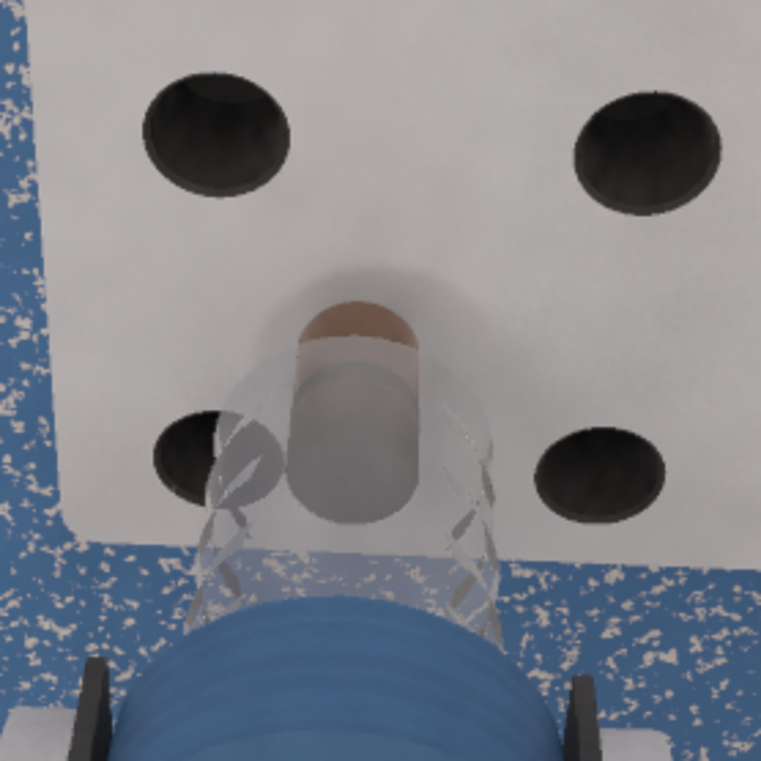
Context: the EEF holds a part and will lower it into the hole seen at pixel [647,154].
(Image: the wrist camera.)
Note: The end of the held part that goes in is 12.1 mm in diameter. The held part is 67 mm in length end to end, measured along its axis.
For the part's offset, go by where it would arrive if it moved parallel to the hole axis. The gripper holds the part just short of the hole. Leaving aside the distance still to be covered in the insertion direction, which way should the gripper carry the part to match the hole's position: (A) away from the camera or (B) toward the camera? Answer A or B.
B
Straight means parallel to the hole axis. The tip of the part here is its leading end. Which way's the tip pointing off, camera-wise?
Away from the camera.
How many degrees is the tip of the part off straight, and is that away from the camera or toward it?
4°, away from the camera
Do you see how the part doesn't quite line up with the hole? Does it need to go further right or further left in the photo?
It needs to go further right.
